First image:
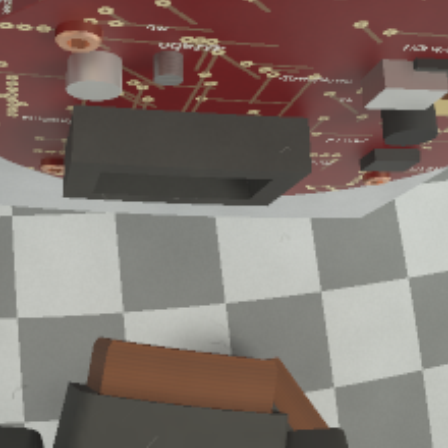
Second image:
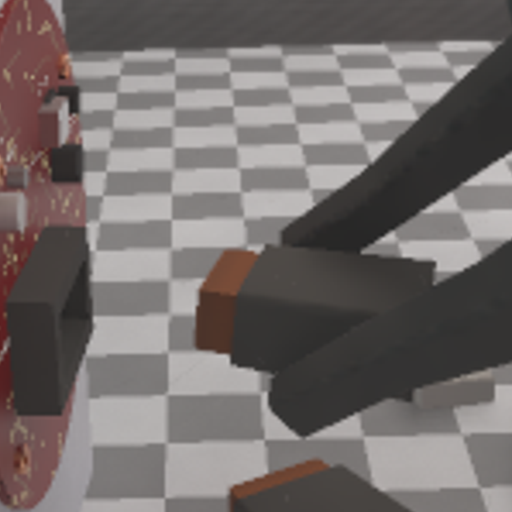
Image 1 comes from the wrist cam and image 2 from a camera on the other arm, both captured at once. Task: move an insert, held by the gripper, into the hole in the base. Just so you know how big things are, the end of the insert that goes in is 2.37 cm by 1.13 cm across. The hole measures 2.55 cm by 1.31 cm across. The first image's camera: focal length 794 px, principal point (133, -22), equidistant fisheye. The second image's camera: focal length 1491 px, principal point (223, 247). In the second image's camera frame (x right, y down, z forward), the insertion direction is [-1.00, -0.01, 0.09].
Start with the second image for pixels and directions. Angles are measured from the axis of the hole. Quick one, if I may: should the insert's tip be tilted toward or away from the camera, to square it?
Toward
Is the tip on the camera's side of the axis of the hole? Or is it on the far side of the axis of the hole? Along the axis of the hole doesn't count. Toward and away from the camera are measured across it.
Camera's side
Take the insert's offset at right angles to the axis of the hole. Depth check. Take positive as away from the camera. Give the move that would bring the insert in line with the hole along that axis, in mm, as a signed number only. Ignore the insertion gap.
+2.1
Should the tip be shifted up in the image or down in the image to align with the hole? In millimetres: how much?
Down, 4.2 mm
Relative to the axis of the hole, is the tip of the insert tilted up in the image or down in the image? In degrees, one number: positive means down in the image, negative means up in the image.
-7.5
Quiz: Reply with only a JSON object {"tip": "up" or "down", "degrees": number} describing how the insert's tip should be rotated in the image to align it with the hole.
{"tip": "down", "degrees": 7.5}
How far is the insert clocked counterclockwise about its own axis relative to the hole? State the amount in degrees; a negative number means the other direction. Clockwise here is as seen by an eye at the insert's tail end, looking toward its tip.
-4.8
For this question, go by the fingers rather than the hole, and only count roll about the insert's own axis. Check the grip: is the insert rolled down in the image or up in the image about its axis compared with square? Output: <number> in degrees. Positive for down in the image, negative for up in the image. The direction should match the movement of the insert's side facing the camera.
-18.4
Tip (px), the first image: (185, 349)
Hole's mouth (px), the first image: (180, 187)
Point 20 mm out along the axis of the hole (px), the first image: (179, 317)
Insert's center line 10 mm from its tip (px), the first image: (173, 418)
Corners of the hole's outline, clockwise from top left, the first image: (100, 172), (273, 179), (249, 199), (92, 193)
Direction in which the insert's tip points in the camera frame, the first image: [0.16, -0.89, 0.42]
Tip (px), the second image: (209, 296)
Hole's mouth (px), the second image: (75, 317)
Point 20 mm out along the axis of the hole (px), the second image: (182, 319)
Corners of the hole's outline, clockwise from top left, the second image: (84, 257), (88, 318), (64, 381), (59, 315)
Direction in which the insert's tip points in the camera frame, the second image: [-0.98, -0.14, 0.17]
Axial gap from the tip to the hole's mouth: 25.1 mm
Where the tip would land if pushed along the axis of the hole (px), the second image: (73, 294)
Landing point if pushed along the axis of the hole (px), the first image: (185, 179)
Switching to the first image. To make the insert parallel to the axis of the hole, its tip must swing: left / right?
Left
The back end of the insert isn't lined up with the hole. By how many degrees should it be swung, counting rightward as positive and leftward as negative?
+8.2°
